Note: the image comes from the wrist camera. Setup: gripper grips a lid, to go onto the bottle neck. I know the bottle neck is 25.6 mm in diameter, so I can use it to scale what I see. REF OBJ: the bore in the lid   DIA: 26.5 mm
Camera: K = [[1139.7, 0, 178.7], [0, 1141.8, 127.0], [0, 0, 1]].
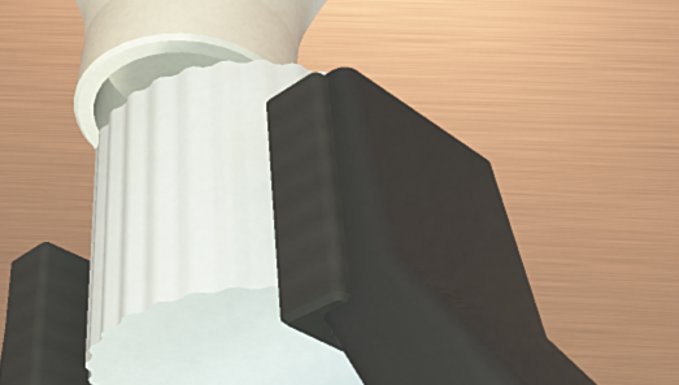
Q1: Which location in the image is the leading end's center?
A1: [242, 156]

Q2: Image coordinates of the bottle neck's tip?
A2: [184, 118]

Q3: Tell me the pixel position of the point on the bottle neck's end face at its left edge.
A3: [78, 111]

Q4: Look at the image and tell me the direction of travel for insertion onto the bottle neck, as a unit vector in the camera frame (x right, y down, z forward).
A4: [0.07, -0.74, 0.66]

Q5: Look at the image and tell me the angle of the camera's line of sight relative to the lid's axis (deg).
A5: 54 deg

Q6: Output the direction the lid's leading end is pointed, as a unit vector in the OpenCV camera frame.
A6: [-0.01, -0.79, 0.61]

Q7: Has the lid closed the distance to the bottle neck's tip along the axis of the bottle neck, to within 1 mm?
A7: No

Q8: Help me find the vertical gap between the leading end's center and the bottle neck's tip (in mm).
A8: 6.0 mm

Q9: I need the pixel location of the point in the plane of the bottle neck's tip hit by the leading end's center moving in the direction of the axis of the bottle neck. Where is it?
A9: [244, 115]

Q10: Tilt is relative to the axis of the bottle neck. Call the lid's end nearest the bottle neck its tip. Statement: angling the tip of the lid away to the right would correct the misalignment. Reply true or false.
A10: true

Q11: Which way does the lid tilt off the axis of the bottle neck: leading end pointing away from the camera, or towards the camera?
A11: Towards
